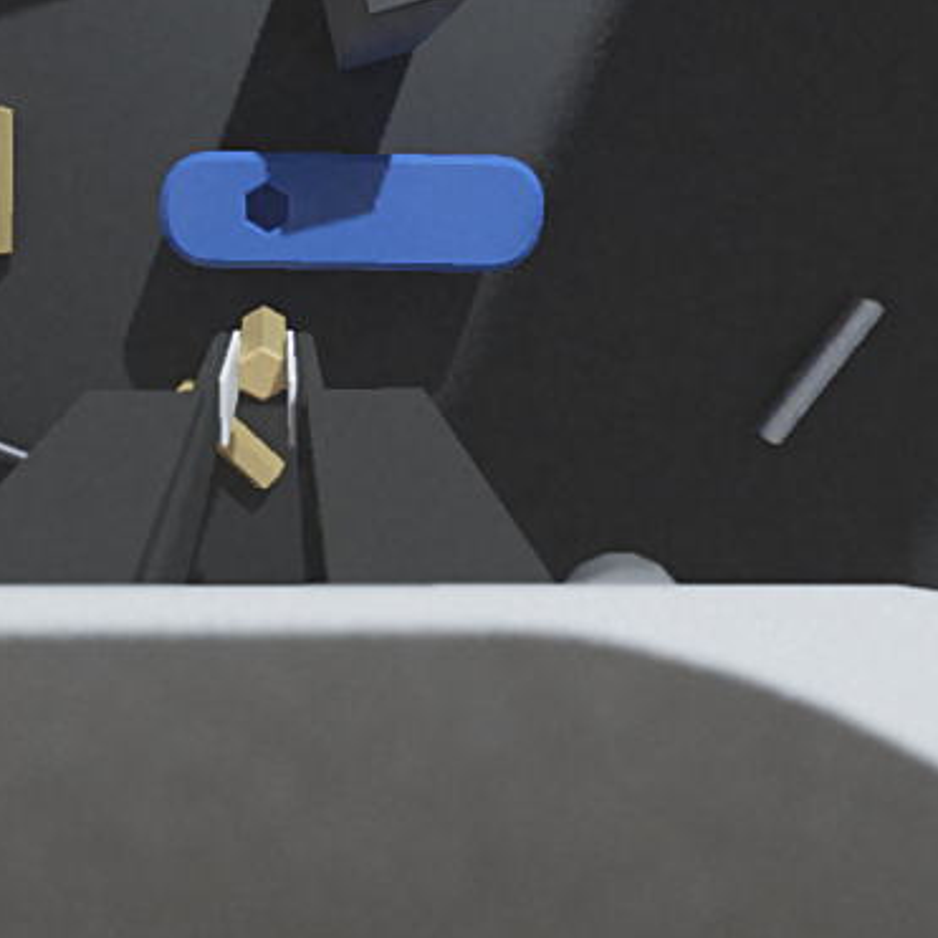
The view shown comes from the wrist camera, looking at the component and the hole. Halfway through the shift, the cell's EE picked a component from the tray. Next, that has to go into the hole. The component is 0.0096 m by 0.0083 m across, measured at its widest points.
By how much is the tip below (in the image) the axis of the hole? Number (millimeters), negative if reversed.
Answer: 24
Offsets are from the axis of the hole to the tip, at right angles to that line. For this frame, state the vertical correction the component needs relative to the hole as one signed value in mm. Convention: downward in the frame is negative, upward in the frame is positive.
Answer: +24 mm
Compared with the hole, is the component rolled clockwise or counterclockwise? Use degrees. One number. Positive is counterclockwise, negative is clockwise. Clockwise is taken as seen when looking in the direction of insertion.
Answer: 1.5
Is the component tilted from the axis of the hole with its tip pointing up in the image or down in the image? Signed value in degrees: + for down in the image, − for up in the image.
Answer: -2.8
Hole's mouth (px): (267, 208)
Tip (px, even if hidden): (264, 328)
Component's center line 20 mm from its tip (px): (263, 353)
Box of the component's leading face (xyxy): [246, 310, 281, 346]
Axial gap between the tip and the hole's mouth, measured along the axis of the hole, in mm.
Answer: Can't tell exactly from nearly end-on: probably 0 to 13 mm. A side view would settle it.
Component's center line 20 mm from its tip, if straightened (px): (261, 348)
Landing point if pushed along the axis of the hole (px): (264, 326)
